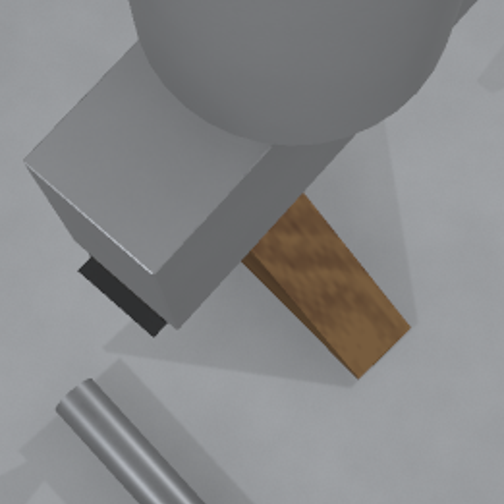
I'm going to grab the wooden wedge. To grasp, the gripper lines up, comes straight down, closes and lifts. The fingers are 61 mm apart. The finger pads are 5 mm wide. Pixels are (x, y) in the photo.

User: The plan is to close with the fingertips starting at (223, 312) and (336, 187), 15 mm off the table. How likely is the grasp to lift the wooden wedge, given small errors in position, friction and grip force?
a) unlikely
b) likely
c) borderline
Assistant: b
